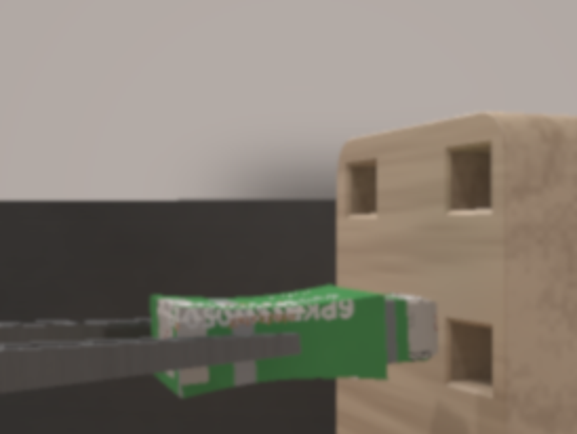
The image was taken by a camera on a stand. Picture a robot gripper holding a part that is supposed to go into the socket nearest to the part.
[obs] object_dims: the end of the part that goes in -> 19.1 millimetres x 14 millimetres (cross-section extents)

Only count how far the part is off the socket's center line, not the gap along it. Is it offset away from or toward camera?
Away
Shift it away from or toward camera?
Toward
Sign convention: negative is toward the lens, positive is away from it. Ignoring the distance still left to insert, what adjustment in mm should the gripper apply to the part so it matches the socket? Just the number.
-3.1
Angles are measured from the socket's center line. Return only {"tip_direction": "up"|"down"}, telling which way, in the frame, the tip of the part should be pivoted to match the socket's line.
{"tip_direction": "down"}
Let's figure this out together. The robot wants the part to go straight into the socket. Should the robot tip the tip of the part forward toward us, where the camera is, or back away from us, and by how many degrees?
Back away from us, 5 degrees.
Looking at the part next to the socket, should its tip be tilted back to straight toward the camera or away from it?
Its tip should be tilted back away from the camera.
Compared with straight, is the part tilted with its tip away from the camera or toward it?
It's tilted with its tip toward the camera.
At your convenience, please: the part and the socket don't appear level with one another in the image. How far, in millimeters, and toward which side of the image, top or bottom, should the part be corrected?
Toward the bottom, 7.6 mm
